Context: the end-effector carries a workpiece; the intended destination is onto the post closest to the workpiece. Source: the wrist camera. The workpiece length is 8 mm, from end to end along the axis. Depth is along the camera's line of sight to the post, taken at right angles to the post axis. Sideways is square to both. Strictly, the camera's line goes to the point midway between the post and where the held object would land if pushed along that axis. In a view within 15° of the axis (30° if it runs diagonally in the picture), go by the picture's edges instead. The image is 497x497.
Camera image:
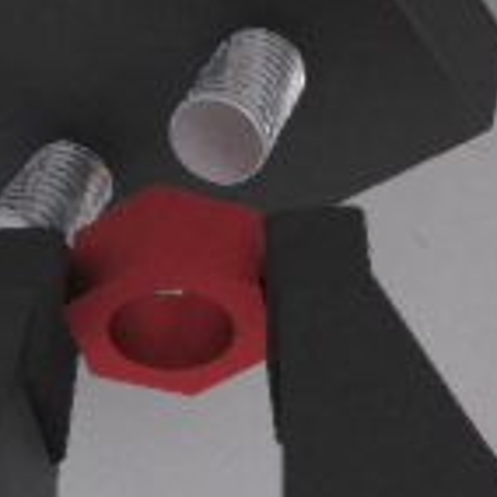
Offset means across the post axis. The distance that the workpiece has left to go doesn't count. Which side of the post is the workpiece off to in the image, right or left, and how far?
Right, 2.2 mm

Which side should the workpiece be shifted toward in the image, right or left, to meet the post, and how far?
Left, 2.2 mm

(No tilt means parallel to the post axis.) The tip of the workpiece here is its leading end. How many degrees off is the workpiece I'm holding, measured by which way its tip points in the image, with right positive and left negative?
-20°

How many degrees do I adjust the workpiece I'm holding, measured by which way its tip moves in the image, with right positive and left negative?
20°

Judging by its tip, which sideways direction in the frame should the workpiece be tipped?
Right

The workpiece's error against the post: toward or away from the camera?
Away

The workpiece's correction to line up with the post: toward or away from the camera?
Toward

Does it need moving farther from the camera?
No.

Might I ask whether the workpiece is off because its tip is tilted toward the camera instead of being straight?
Yes

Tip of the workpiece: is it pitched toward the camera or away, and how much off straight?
Toward, 4°
